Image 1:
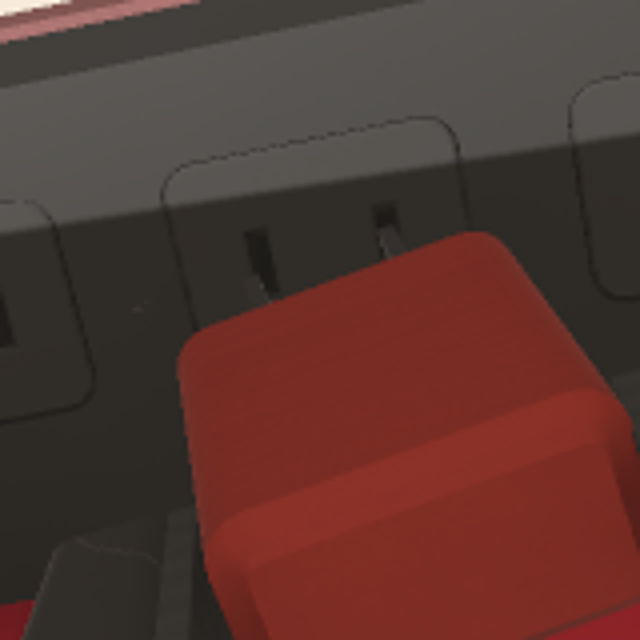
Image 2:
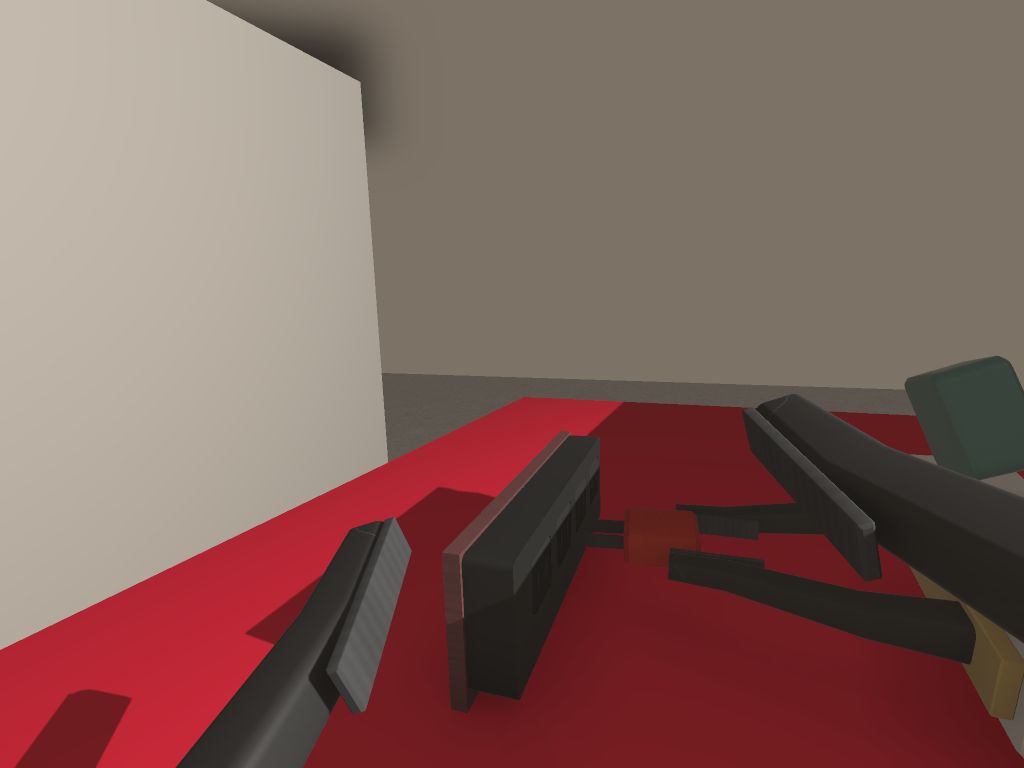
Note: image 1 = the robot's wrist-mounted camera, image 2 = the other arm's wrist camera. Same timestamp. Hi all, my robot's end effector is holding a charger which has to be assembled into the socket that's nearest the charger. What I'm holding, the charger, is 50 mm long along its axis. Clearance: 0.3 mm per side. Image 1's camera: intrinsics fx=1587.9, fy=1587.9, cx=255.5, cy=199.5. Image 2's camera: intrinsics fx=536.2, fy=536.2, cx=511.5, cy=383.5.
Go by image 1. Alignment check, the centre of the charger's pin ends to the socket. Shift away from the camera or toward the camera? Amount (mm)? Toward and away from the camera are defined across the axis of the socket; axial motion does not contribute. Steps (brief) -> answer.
Image 1: leading end at (328, 281), socket at (325, 251)
Image 2: leading end at (588, 532), socket at (564, 533)
Let g be the gap along the axis, d the offset away from image 1's camera, and s the offset to the right in image 1
s ≈ -0.1 mm
In image 1 it looks 2.7 mm out along the axis: 0.38 g + 0.93 d = 2.7
In image 2 it looks 11.5 mm out along the axis: 0.98 g + 0.08 d + 0.2 s = 11.5
Solving: g = 11.9 mm, d = -2.0 mm
Answer: away, 2.0 mm

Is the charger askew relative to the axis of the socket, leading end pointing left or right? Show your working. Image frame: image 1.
Leading end at (328, 281)
30 mm back along its center line: (390, 433)
If it were straight, that would be at (351, 443)
The difference has a component of 39.4 px right
At about 13.83 px/mm, that's 39.4 / 13.83 = 2.8 mm
Its tail end leans asin(2.8 / 30) = 5° that way, so its leading end points left
Answer: left

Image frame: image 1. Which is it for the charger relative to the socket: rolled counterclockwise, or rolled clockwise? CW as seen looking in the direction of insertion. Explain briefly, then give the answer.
Across its leading end, its midline runs from (254, 308) to (402, 253)
Matched to the socket, that would run from (251, 299) to (404, 263)
So it's rolled about 8° counterclockwise
Answer: counterclockwise

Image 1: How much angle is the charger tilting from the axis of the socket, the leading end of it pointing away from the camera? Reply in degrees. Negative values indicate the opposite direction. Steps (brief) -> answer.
Leading end at (328, 281)
30 mm back along its center line: (390, 433)
If it were straight, that would be at (351, 443)
The difference has a component of 3.7 px toward the camera
At about 12.23 px/mm, that's 3.7 / 12.23 = 0.3 mm
Its tail end leans asin(0.3 / 30) = 1° that way, so its leading end points away from the camera
Answer: 1
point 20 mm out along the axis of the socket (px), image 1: (338, 338)
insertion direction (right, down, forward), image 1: [-0.01, -0.34, 0.94]
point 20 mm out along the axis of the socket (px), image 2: (605, 538)
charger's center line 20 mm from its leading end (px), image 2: (631, 535)
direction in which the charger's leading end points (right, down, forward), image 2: [-0.97, 0.00, 0.24]
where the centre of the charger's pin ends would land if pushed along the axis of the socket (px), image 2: (564, 529)
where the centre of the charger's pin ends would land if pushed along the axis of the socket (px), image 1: (321, 233)
